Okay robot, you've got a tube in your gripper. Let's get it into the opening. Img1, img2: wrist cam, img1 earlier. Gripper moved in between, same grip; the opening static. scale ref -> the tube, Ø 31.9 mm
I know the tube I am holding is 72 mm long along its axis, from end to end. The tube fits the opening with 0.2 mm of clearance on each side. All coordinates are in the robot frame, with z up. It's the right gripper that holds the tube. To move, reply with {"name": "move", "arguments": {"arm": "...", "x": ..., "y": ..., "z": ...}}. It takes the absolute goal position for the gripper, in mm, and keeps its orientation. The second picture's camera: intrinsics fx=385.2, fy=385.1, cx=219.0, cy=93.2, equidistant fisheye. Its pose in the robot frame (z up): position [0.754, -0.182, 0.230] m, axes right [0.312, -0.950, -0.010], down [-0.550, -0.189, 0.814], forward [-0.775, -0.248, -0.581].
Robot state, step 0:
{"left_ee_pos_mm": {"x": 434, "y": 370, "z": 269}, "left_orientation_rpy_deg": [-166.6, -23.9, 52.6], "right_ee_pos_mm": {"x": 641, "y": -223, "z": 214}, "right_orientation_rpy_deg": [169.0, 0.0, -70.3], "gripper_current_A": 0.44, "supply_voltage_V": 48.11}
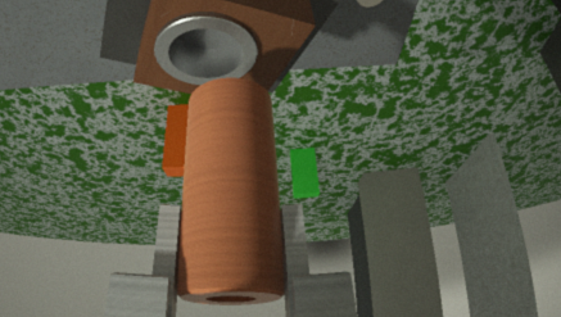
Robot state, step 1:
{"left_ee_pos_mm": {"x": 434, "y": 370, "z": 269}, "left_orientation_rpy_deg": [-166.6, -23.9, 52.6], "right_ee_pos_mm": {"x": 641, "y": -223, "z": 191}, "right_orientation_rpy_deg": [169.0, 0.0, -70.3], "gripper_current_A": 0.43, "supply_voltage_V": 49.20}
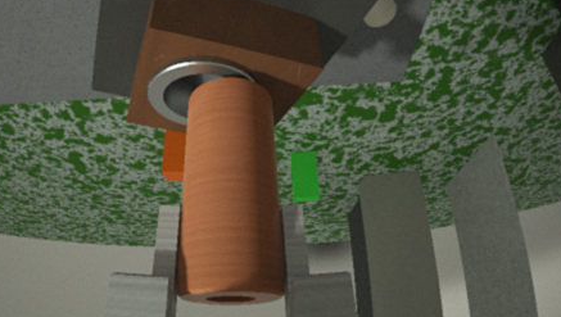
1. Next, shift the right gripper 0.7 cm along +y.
{"name": "move", "arguments": {"arm": "right", "x": 641, "y": -216, "z": 191}}
